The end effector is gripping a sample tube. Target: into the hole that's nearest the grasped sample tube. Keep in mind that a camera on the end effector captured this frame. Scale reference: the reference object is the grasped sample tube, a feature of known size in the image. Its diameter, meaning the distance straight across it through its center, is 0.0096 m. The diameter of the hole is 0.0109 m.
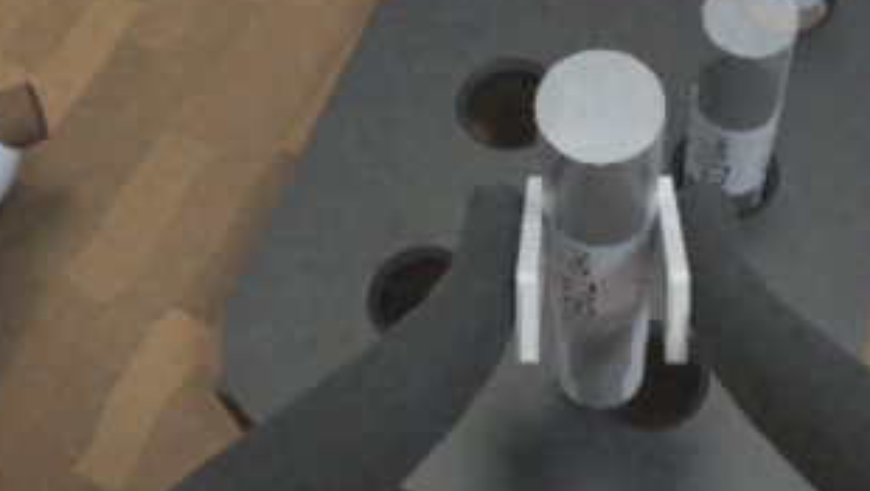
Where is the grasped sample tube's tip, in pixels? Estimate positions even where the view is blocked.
(600, 369)
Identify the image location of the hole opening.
(651, 375)
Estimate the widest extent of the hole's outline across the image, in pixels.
99
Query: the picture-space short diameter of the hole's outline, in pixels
92
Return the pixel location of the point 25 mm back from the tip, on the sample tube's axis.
(600, 284)
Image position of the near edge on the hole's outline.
(648, 422)
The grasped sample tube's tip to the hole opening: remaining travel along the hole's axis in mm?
0.7 mm
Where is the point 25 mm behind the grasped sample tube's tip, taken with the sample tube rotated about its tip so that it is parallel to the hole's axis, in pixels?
(601, 281)
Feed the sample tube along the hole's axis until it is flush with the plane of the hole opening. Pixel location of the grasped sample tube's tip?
(600, 372)
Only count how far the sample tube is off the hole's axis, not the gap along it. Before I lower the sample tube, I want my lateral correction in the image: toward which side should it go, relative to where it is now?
The right.
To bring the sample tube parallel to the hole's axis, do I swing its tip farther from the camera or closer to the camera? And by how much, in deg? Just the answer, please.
1 deg closer
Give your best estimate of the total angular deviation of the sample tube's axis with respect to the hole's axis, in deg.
1
